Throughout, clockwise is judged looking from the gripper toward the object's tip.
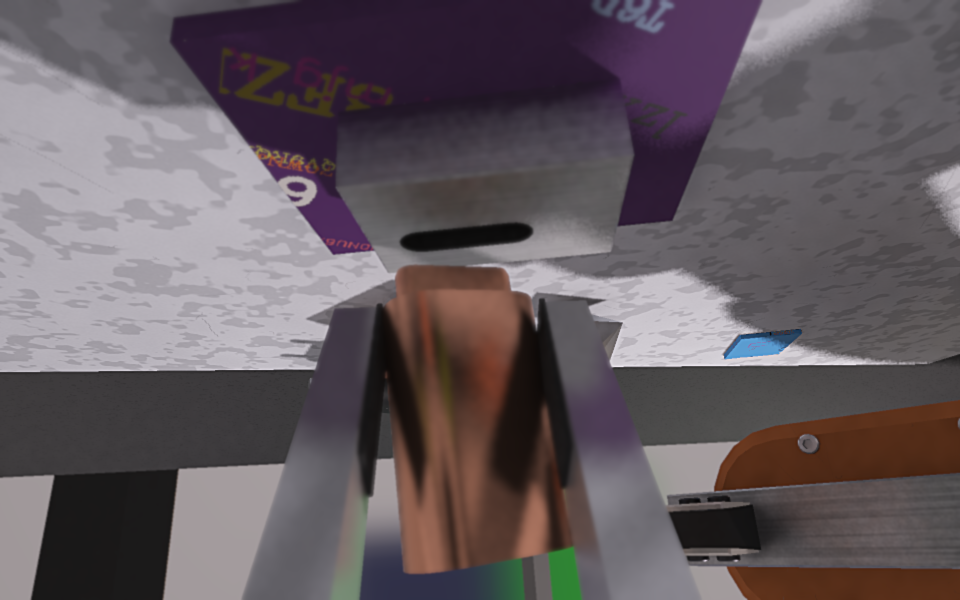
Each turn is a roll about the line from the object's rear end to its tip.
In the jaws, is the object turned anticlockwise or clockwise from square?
Clockwise
